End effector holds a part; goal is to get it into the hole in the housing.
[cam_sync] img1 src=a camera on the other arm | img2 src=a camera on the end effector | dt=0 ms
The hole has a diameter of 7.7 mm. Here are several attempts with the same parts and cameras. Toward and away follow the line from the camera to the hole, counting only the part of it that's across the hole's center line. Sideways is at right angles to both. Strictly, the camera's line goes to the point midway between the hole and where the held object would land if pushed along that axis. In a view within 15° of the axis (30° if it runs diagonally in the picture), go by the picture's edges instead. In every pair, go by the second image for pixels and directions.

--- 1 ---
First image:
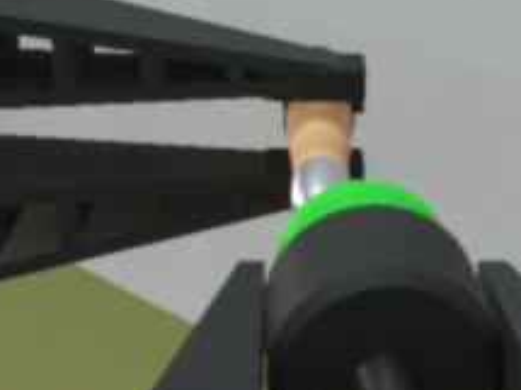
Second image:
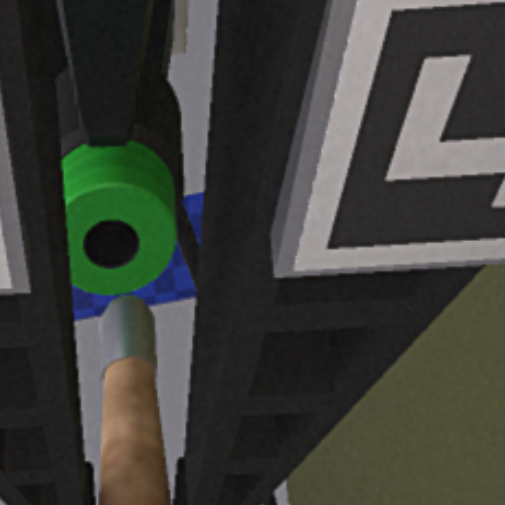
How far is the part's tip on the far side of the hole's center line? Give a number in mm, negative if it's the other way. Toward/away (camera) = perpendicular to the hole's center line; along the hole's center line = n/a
-3.3
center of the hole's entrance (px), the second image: [111, 244]
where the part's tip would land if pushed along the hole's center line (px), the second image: [125, 224]
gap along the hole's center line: 15.2 mm

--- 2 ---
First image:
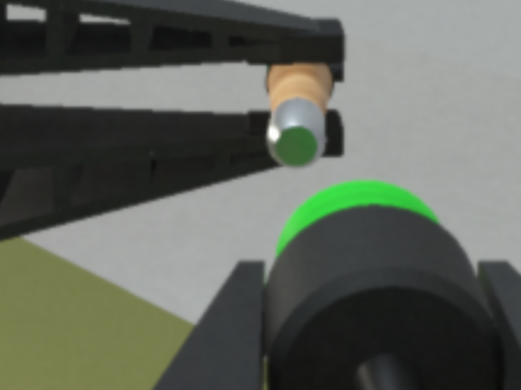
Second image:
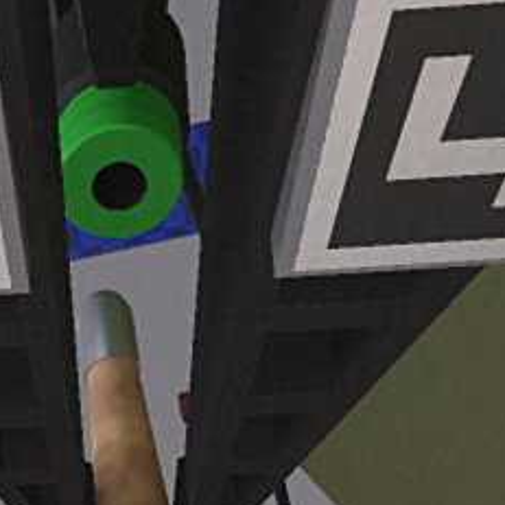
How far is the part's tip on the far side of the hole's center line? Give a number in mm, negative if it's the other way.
-6.0
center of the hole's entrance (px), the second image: [119, 187]
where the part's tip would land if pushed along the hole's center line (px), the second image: [98, 151]
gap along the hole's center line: 25.7 mm

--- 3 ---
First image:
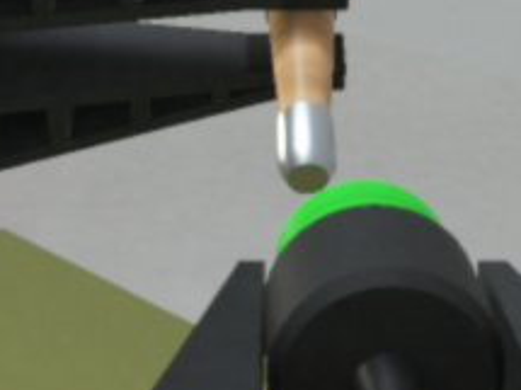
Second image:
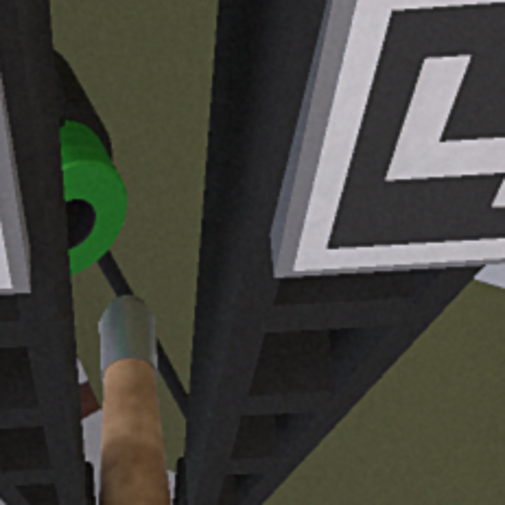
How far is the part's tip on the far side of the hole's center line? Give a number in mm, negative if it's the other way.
-4.5
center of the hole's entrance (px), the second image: [70, 225]
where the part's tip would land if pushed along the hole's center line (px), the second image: [67, 197]
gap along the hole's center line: 21.5 mm

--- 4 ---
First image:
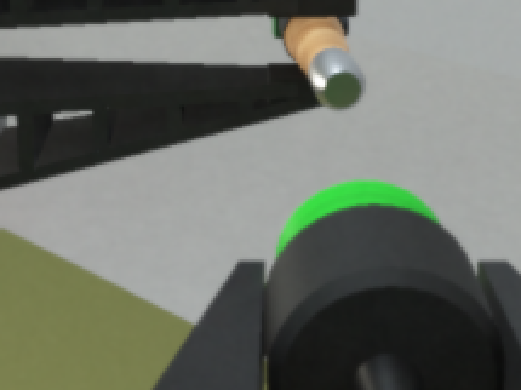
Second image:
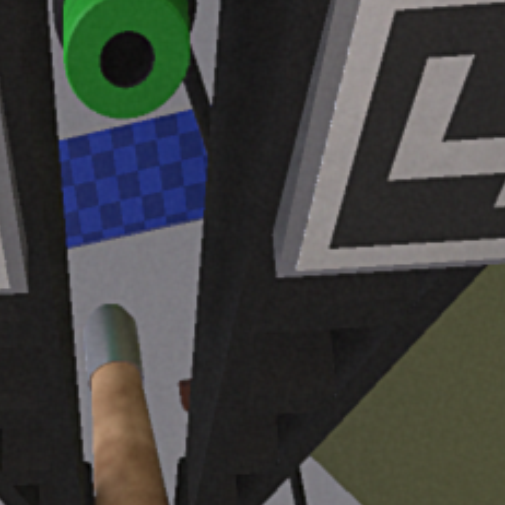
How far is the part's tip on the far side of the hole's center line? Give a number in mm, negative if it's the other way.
1.4
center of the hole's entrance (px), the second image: [127, 60]
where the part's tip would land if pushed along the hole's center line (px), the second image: [100, 72]
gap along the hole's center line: 43.9 mm

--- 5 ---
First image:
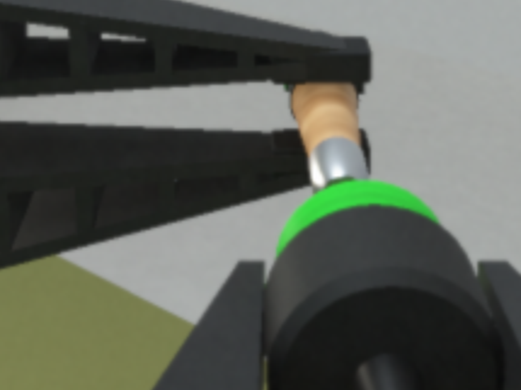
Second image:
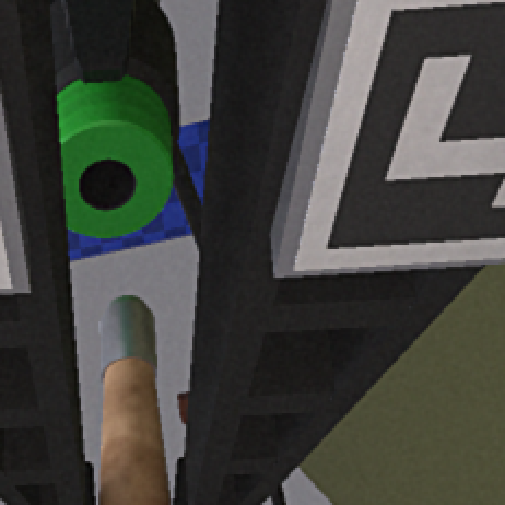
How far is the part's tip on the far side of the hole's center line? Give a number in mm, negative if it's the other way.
-0.2
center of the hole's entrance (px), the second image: [107, 185]
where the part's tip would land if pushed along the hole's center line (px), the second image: [121, 183]
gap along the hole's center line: 21.4 mm

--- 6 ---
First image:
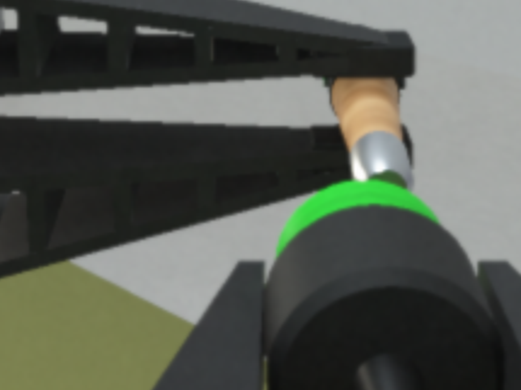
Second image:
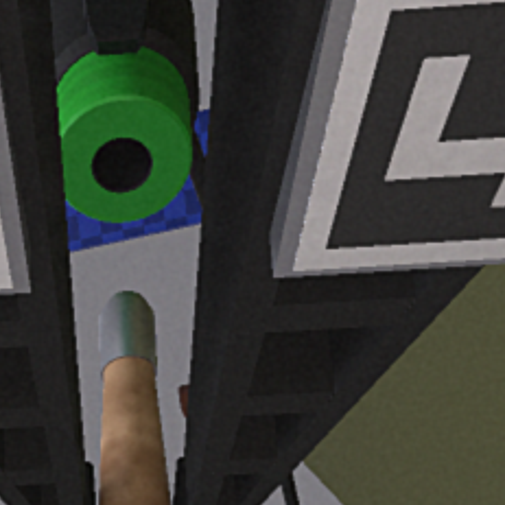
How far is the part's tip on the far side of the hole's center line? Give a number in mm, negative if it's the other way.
4.7
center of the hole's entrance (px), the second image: [121, 166]
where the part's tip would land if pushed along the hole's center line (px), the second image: [121, 196]
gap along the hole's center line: 18.0 mm
